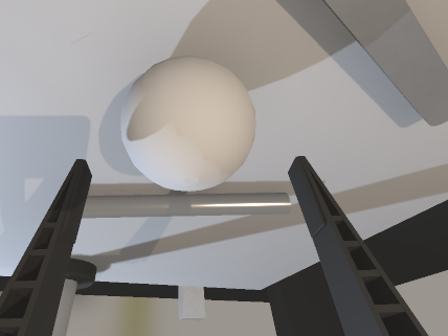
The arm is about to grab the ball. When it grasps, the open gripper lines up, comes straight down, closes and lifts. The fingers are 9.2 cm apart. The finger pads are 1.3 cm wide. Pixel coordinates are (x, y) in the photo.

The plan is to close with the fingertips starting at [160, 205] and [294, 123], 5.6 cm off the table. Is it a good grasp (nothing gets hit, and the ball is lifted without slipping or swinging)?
No.
